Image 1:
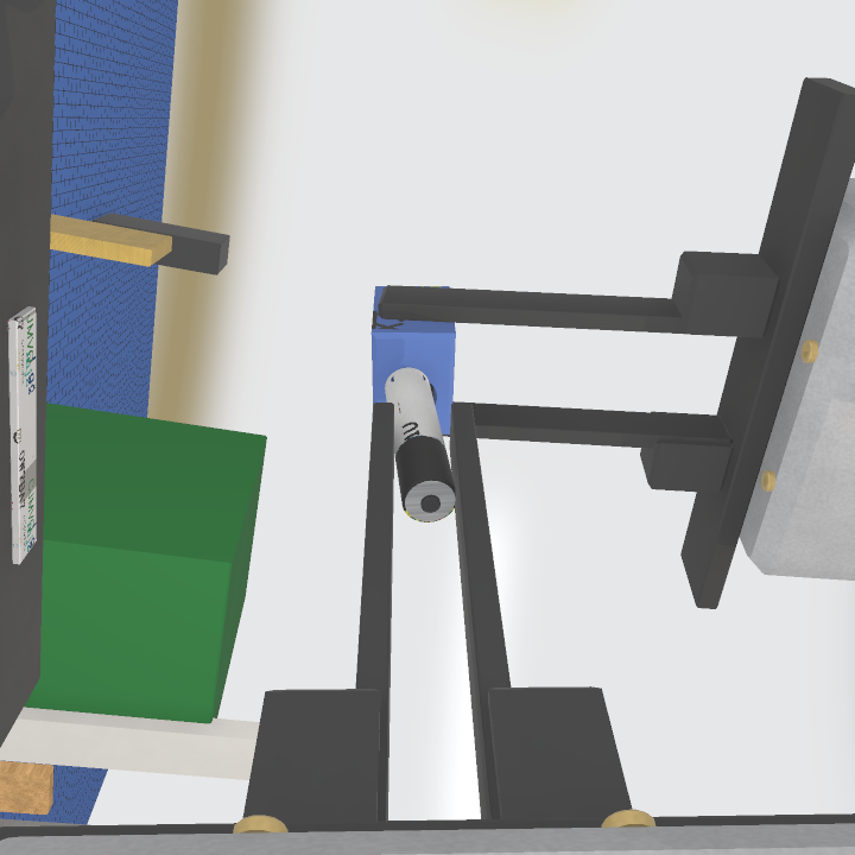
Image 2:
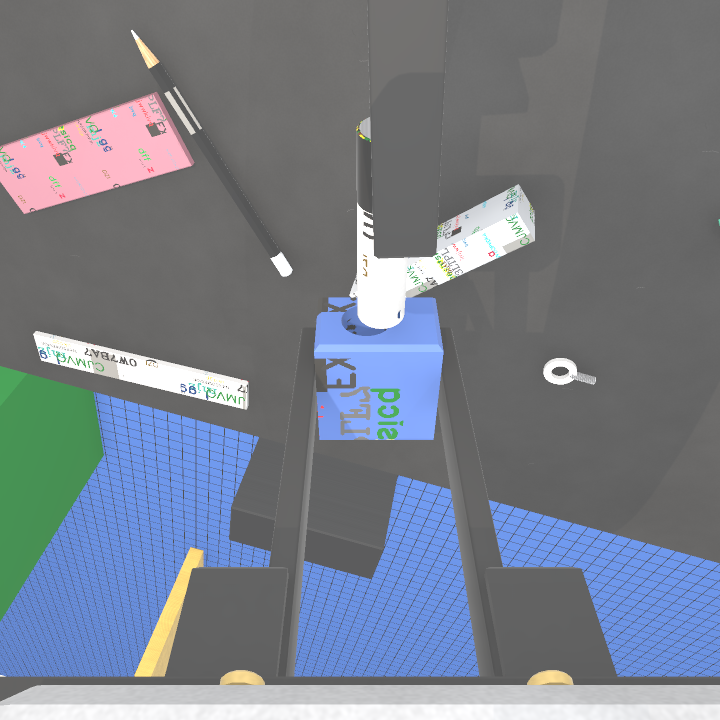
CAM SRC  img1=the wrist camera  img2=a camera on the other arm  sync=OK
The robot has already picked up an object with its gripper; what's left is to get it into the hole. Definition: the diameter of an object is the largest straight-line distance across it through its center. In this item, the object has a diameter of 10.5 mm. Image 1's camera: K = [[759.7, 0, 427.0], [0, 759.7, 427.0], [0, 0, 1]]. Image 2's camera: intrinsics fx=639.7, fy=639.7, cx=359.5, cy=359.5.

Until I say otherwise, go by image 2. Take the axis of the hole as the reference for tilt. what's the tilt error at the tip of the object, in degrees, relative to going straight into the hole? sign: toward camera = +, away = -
-5°

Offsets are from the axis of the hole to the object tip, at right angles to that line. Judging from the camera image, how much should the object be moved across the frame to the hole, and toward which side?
3.2 mm toward the left

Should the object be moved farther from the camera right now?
No

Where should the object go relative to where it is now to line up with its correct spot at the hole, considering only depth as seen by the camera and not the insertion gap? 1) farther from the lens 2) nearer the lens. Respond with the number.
2

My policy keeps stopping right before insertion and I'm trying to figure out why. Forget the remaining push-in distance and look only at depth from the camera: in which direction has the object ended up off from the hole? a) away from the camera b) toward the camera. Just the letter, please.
a
